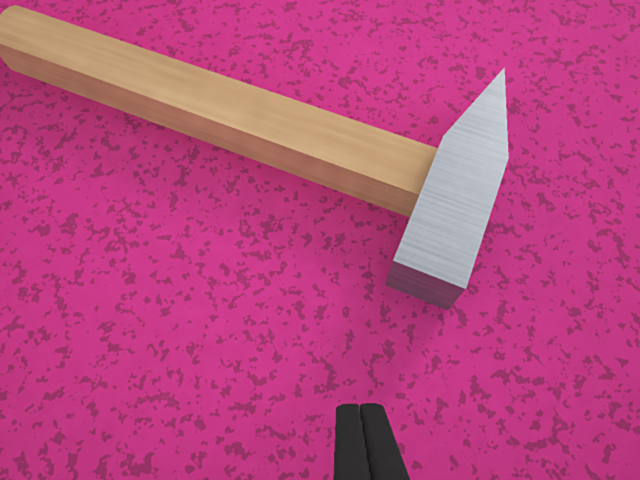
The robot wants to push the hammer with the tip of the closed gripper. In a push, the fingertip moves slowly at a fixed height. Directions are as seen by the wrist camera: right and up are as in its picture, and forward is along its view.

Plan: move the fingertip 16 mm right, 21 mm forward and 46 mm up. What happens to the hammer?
It slides along with almost no turn.

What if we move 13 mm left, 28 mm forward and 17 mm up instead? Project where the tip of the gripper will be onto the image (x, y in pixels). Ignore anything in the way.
(314, 331)

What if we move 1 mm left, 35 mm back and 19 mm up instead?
(368, 379)

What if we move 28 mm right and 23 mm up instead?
(457, 329)
